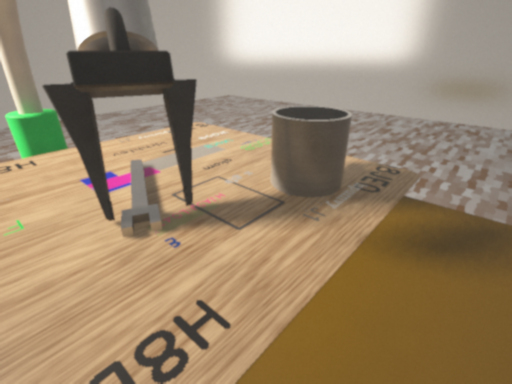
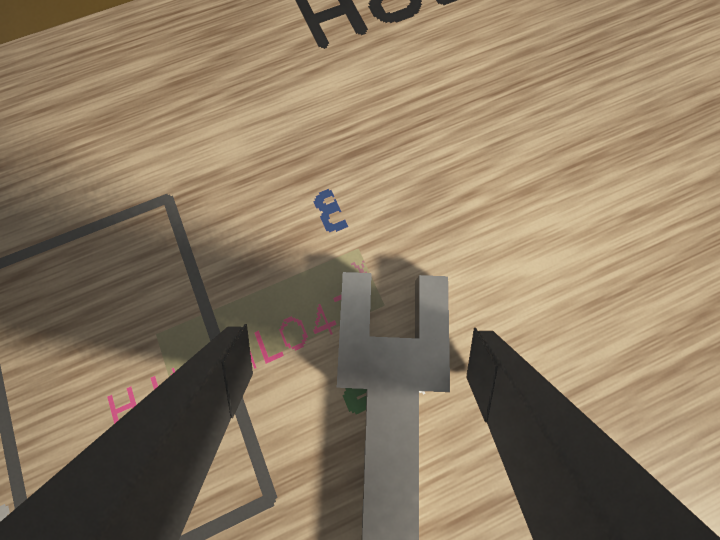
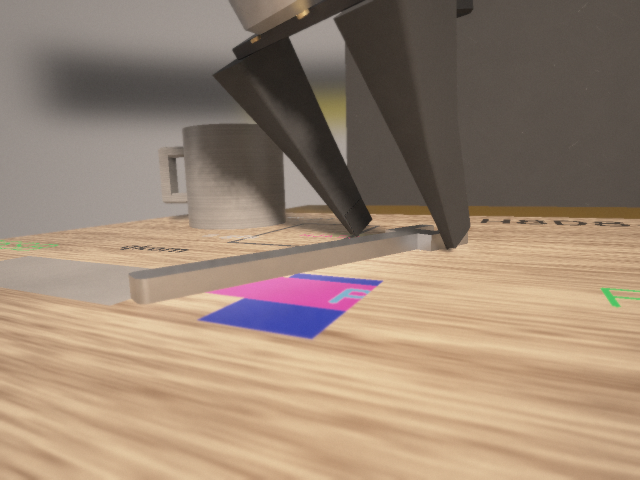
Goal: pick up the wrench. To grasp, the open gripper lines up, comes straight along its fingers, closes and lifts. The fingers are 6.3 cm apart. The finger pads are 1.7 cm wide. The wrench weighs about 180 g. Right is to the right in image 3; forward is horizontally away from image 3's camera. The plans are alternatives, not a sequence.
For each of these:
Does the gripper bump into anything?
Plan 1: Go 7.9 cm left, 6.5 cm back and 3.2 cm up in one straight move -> No.
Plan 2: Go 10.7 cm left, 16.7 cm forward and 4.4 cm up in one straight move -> Yes.
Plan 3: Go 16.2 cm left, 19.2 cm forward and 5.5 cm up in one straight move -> Yes.
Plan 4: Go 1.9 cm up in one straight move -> No.
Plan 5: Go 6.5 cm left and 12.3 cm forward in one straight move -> Yes.
